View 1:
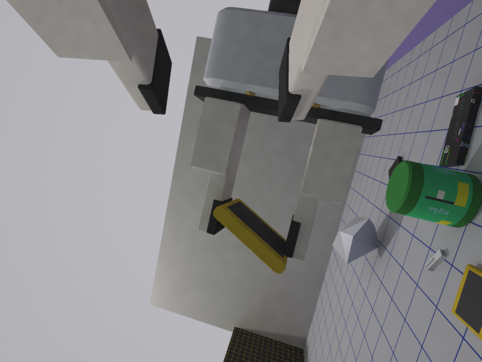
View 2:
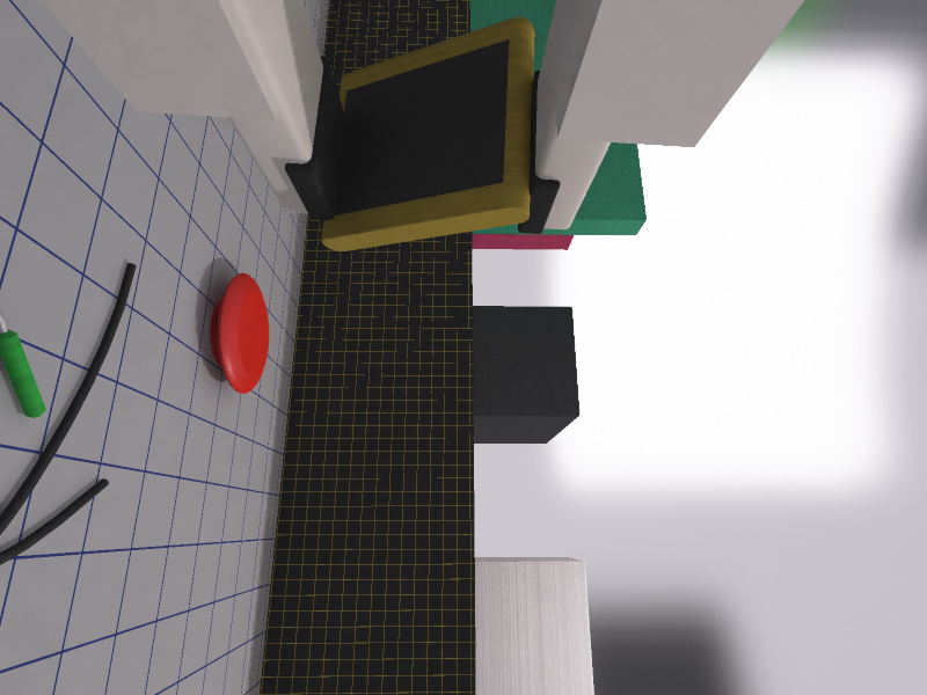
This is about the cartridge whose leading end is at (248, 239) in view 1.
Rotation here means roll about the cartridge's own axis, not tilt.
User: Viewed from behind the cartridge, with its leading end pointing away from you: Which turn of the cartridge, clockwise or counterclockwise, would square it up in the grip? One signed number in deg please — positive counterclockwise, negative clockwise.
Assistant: -27

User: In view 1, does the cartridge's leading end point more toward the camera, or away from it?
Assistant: Toward
